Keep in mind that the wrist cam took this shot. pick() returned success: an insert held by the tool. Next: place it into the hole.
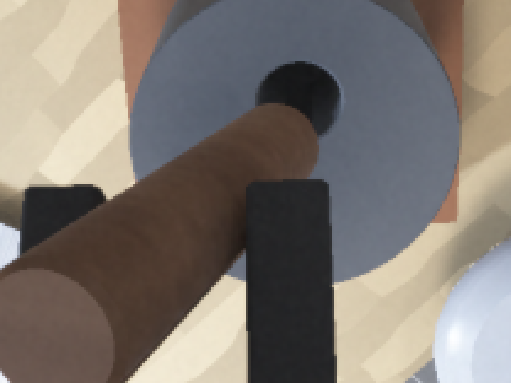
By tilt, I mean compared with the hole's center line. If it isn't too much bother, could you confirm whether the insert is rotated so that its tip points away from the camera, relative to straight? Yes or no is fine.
Yes
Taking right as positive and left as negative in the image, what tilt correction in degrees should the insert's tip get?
-13°
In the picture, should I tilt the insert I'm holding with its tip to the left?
Yes
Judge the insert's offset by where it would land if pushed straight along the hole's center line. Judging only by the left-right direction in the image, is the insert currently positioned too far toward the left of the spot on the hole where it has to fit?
Yes
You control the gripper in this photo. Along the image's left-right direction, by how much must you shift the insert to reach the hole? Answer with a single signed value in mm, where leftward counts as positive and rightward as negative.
-4.0 mm
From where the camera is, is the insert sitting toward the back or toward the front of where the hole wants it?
front
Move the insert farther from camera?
Yes
